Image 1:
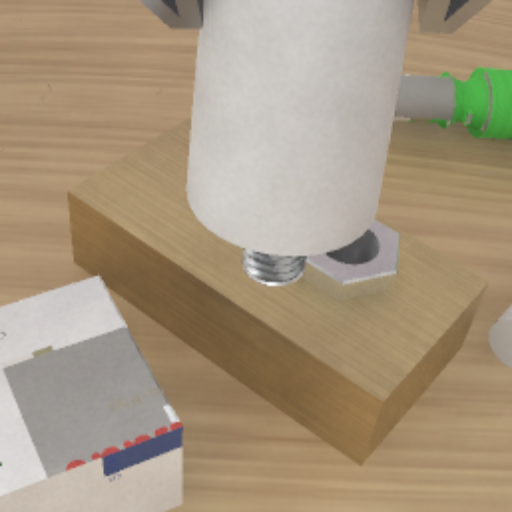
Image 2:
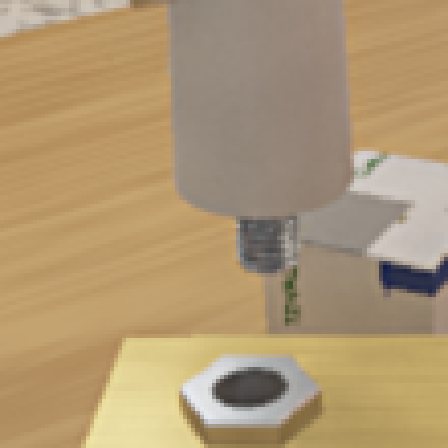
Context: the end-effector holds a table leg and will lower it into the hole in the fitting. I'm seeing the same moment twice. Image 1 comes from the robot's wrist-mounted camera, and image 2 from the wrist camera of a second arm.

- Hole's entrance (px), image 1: (348, 242)
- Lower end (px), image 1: (273, 266)
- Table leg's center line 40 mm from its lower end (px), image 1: (303, 34)
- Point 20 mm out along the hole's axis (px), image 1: (369, 153)
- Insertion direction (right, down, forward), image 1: [-0.14, 0.64, 0.75]
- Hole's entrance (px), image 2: (249, 387)
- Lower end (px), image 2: (268, 261)
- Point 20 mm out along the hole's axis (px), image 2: (239, 269)
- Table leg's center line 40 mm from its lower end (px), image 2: (257, 23)
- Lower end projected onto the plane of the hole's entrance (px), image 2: (272, 311)
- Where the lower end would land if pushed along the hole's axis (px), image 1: (267, 306)
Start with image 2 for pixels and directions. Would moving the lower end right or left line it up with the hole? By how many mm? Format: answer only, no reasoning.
Left, 4 mm
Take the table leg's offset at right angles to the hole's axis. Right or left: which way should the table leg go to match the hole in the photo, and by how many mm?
Left, 4 mm
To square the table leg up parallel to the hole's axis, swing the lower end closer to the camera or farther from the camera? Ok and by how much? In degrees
Closer, 1°
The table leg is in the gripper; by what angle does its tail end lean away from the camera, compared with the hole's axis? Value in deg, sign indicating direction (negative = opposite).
-1
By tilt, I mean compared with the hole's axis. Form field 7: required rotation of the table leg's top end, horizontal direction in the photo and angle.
Left, 2°
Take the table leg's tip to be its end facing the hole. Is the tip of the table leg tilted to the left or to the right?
The tip is tilted to the left.
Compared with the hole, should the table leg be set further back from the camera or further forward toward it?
Further forward
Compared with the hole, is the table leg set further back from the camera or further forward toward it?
Further back
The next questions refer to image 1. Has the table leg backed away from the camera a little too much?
No
